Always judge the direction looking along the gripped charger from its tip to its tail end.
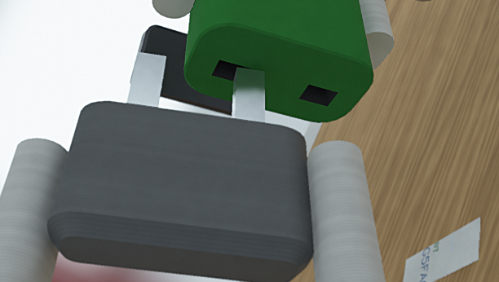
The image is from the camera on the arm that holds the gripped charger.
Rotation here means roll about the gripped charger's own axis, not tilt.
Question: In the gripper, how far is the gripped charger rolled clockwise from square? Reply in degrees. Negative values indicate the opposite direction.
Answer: -10
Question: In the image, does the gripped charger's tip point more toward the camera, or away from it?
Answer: away
